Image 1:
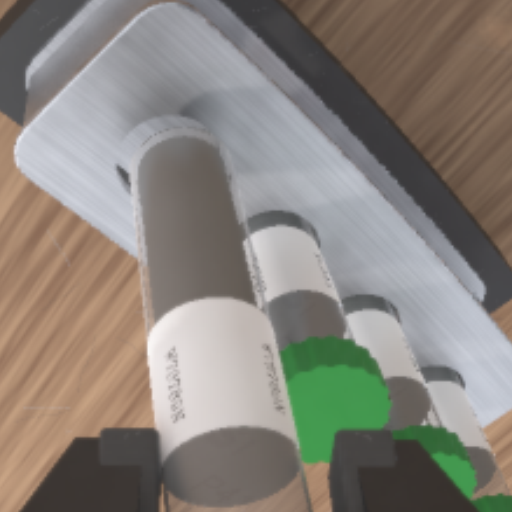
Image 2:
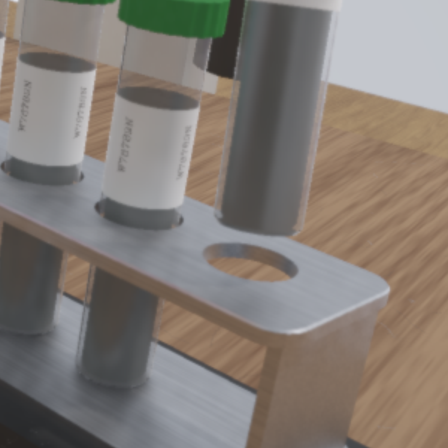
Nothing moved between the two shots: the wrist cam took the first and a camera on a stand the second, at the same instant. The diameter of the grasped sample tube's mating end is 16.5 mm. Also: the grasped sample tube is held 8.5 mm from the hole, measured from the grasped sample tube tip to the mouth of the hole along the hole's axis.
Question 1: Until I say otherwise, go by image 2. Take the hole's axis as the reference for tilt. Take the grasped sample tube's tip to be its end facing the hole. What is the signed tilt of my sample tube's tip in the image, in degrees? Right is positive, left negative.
2.4°
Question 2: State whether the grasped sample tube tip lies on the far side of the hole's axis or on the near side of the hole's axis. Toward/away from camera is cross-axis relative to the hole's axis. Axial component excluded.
Near side
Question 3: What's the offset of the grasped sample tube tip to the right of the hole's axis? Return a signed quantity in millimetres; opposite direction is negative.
-0.1
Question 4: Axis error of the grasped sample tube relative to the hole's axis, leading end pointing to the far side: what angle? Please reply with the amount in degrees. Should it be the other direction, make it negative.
-7.9
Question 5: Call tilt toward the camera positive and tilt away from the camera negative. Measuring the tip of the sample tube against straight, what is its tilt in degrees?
+7.9°
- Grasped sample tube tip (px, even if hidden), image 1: x=180, y=165
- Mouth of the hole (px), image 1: x=169, y=163
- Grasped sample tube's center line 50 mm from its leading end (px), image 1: x=220, y=400
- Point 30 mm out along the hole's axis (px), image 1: x=187, y=254
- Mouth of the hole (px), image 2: x=250, y=261
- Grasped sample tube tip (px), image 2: x=257, y=226
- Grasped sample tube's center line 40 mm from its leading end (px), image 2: x=292, y=6
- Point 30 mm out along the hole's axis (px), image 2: x=281, y=108
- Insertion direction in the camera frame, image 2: [-0.15, 0.93, 0.34]
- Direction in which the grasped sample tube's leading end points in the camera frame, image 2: [-0.13, 0.97, 0.20]
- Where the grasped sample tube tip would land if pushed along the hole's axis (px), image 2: x=248, y=268
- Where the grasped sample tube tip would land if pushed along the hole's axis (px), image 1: x=175, y=143
